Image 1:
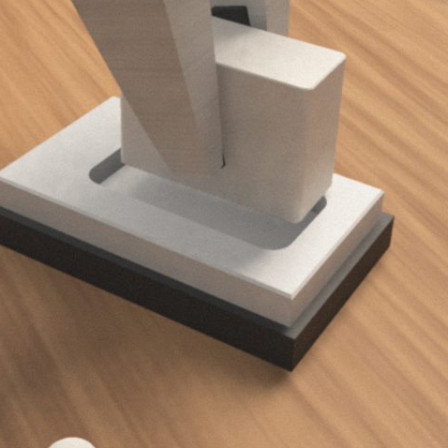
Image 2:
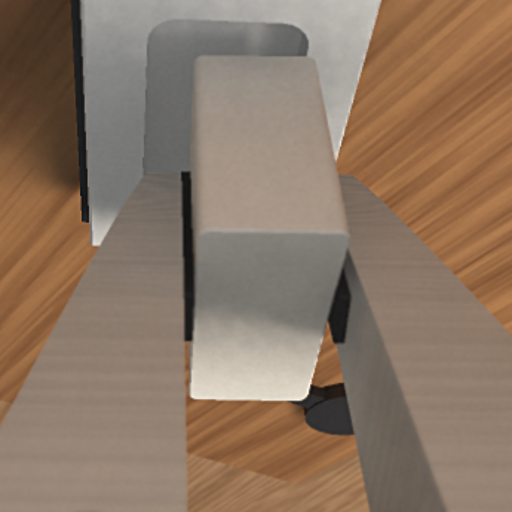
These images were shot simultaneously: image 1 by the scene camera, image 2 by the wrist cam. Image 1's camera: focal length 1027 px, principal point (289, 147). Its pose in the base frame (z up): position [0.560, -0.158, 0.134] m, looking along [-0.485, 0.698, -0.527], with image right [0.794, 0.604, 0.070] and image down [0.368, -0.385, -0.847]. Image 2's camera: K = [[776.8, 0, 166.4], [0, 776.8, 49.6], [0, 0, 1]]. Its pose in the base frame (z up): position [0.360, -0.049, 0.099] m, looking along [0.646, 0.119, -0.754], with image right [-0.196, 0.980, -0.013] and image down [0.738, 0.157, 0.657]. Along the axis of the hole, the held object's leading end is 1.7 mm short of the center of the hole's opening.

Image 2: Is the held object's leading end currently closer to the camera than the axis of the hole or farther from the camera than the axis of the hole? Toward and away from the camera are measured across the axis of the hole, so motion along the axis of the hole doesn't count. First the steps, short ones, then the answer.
Image 2: leading end at (244, 152), hole at (216, 136)
Image 1: leading end at (226, 173), hole at (207, 187)
Let g be the gap along the axis, d the offset away from image 2's camera, and s the offset to the right in image 2
s ≈ 4.3 mm
In image 2 it looks 2.7 mm out along the axis: 0.74 g + 0.68 d - 0.02 s = 2.7
In image 1 it looks 3.1 mm out along the axis: 0.83 g - 0.22 d + 0.52 s = 3.1
Solving: g = 1.7 mm, d = 2.3 mm
Answer: farther
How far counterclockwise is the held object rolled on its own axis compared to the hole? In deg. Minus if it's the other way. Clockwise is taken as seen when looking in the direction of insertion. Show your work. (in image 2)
Across its leading end, its midline runs from (189, 152) to (299, 153)
Matched to the hole, that would run from (190, 150) to (299, 155)
So it's rolled about 2° counterclockwise
Answer: +2
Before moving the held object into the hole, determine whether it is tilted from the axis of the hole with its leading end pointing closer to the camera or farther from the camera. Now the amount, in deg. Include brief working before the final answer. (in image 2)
Leading end at (244, 152)
20 mm back along its center line: (253, 262)
If it were straight, that would be at (253, 262)
The difference has a component of 0.0 px farther from the camera
At about 4.14 px/mm, that's 0.0 / 4.14 = 0.0 mm
Its back end leans asin(0.0 / 20) = 0° that way
Answer: 0 degrees
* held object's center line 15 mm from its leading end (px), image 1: (228, 110)
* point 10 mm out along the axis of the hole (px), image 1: (208, 146)
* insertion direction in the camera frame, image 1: [-0.07, 0.85, 0.53]
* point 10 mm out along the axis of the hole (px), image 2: (219, 186)
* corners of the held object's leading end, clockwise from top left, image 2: (193, 53), (317, 55), (285, 232), (186, 230)
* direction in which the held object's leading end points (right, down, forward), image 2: [0.01, -0.66, 0.75]
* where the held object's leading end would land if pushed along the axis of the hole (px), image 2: (244, 145)
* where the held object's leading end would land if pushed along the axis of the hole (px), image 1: (225, 179)
